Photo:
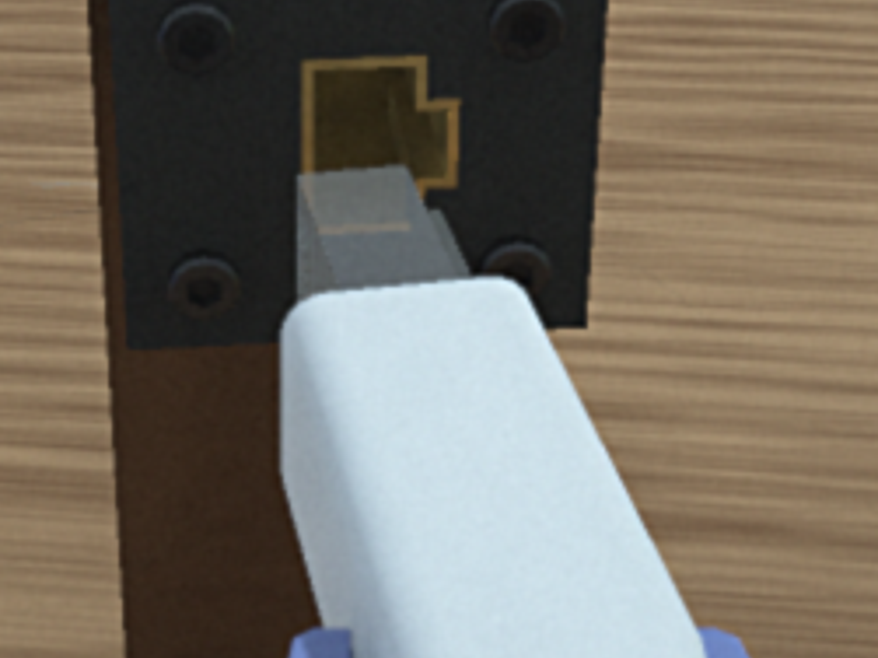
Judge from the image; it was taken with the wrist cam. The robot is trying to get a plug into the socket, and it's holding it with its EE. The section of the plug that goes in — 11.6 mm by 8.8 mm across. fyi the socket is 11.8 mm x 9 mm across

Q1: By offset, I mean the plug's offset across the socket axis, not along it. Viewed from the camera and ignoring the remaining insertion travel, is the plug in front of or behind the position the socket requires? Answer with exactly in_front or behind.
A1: in_front

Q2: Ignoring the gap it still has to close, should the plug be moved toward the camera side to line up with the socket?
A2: No

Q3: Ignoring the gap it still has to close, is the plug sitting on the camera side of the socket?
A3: Yes

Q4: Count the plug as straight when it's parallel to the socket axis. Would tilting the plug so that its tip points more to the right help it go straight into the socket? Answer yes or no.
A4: yes

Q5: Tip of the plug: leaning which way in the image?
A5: Left

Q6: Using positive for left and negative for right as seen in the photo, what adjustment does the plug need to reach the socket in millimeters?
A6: -2.2 mm

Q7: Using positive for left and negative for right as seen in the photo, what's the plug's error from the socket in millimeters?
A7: +2.2 mm
